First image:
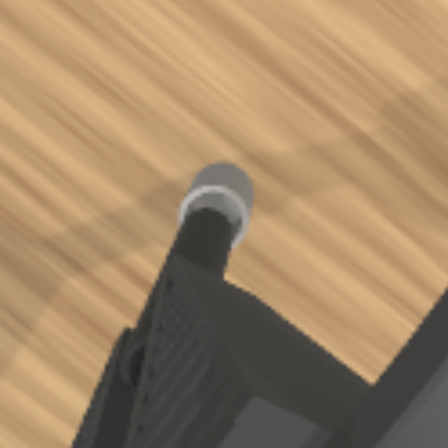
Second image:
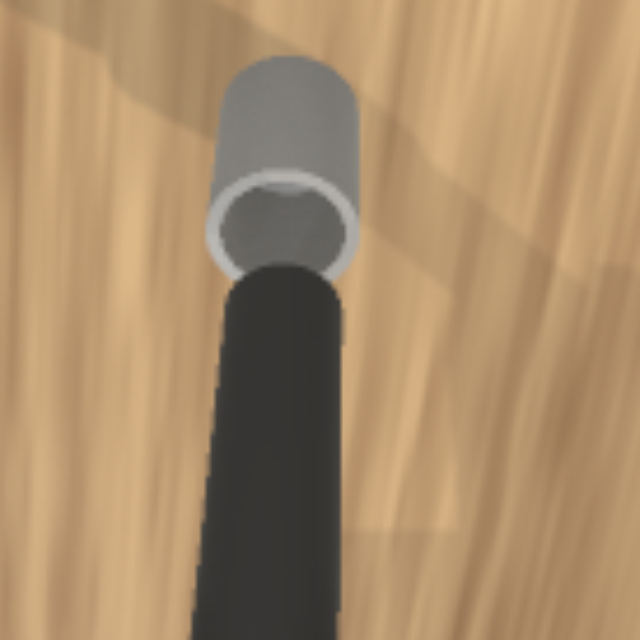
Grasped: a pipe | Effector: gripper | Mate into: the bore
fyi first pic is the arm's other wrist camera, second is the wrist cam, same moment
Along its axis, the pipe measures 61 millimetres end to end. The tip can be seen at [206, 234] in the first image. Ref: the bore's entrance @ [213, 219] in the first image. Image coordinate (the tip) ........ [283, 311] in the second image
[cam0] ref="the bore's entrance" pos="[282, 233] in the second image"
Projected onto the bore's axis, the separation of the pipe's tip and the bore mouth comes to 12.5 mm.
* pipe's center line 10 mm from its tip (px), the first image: [200, 250]
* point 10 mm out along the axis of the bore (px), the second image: [278, 298]
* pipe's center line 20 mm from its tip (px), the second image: [274, 471]
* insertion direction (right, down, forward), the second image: [0.00, -0.46, 0.89]
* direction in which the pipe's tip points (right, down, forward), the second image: [0.00, -0.46, 0.89]
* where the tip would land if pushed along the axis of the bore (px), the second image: [287, 229]
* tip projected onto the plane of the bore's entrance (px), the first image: [212, 216]

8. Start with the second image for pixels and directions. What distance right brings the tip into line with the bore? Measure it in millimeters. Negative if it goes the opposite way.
-0.5

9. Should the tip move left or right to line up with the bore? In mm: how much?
0.5 mm left

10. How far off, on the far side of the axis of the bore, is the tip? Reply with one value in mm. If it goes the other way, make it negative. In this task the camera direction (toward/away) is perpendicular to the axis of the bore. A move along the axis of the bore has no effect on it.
-0.6

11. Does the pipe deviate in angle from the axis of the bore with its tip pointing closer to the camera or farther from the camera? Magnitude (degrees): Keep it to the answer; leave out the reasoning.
0°
